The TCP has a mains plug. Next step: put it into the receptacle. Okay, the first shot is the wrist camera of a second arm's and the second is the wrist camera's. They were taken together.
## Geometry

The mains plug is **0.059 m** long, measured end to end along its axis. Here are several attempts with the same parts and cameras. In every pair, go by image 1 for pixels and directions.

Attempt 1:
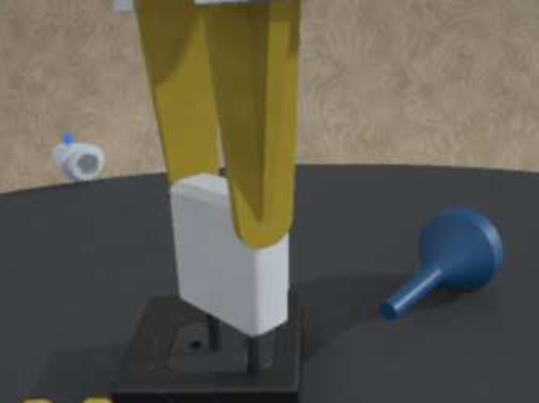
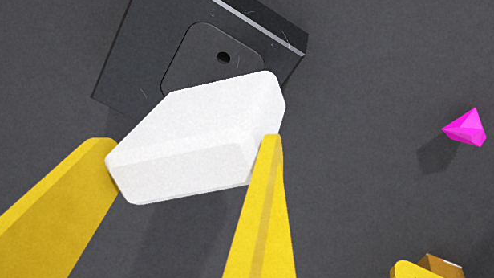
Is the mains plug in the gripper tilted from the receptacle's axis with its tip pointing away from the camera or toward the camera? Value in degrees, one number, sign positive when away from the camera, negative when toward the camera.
-3.2
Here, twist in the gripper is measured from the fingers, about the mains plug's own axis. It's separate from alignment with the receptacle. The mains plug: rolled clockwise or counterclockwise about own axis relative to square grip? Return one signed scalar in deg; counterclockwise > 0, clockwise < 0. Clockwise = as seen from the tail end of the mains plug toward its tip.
12.7
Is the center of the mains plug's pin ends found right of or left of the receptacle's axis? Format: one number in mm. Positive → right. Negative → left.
3.3
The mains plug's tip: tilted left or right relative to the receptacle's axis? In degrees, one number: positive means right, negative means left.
-4.2
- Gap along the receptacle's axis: 0.5 mm

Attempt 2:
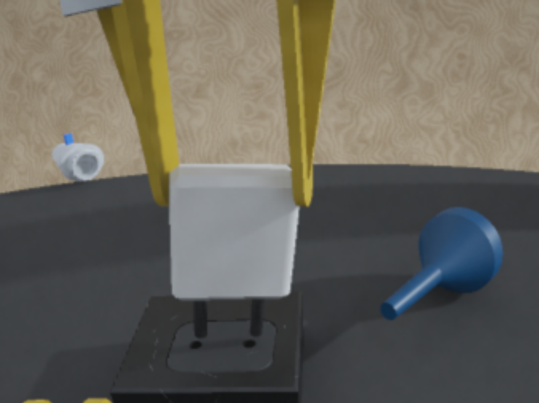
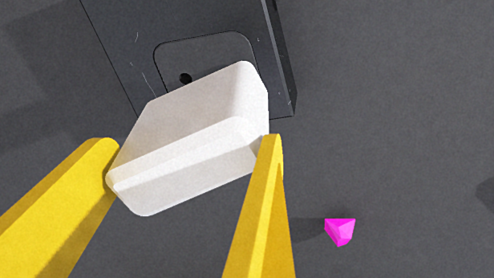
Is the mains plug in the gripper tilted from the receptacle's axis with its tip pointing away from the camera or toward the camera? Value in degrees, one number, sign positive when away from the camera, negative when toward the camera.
1.5
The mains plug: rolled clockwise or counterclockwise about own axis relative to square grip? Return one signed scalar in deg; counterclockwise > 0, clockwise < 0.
20.6
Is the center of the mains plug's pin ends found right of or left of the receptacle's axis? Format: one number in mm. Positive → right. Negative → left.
2.6
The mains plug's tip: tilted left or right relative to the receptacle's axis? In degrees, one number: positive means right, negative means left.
-8.2
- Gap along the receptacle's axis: 3.8 mm

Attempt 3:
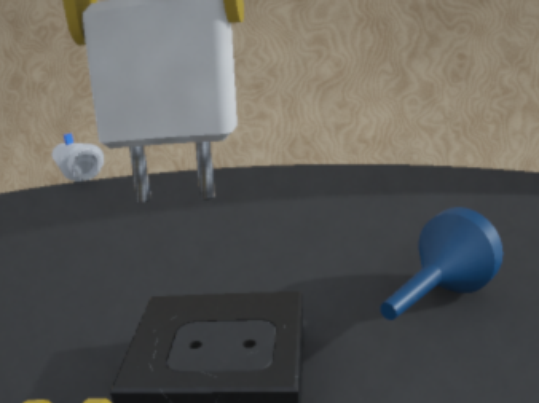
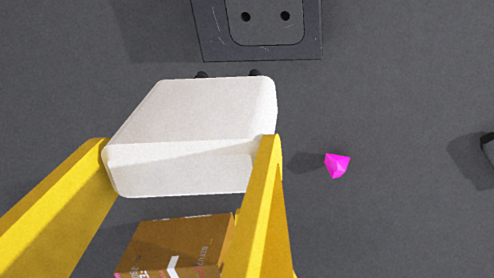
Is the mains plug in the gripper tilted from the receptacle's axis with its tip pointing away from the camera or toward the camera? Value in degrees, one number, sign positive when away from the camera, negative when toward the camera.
-2.1
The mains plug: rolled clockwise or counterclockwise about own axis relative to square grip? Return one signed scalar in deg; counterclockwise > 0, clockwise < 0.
0.1
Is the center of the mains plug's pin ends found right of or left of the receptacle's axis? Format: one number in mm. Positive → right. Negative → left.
-7.1
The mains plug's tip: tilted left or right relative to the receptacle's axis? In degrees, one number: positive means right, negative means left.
-2.9
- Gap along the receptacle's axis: 56.0 mm
